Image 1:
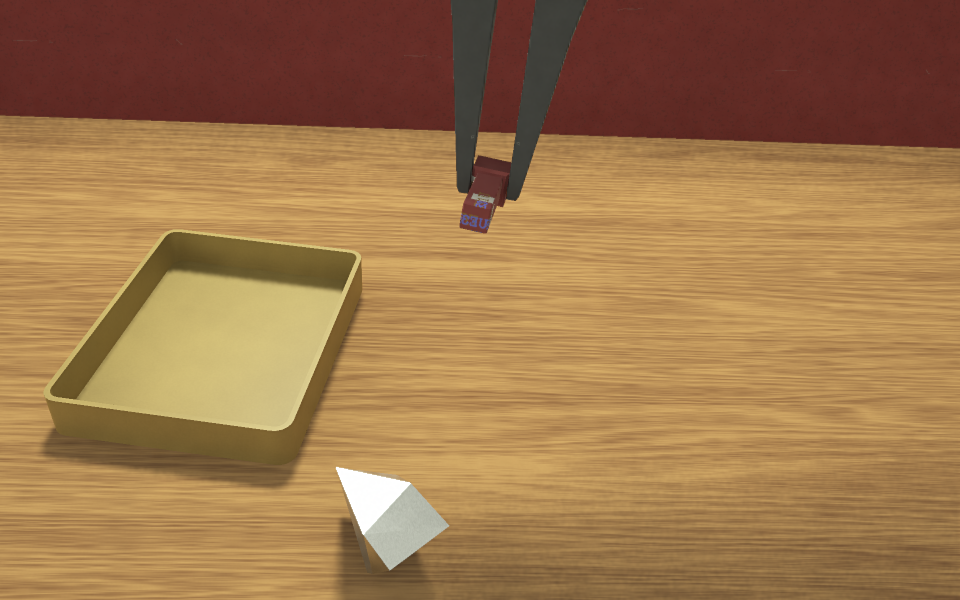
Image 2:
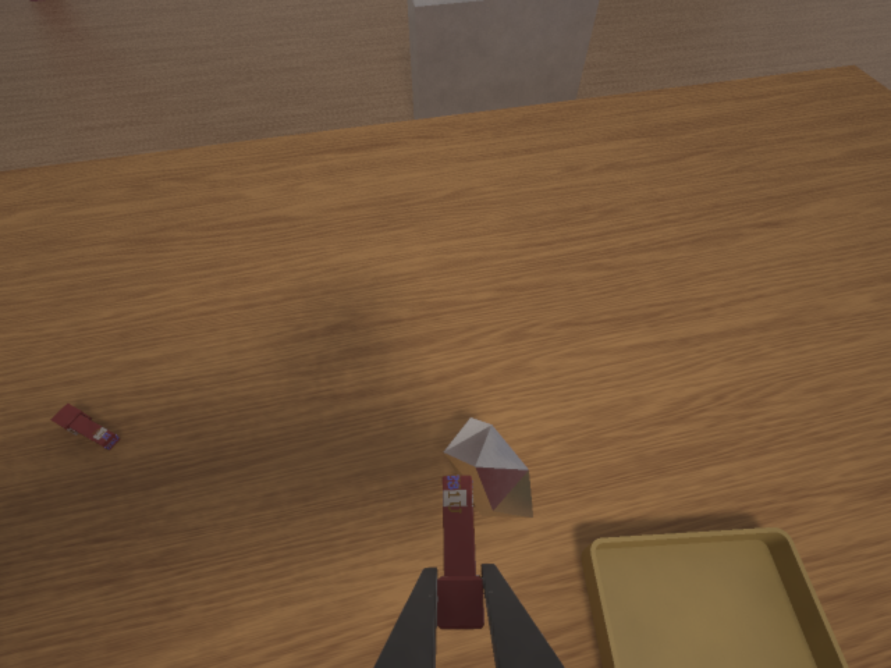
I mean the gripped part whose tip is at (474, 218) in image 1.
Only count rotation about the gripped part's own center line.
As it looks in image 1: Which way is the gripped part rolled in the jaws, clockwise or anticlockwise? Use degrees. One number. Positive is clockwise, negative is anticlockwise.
3.4
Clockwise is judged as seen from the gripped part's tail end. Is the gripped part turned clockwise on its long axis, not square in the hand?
No
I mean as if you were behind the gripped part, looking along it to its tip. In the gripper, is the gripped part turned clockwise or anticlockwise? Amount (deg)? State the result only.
Anticlockwise, 3.4 deg
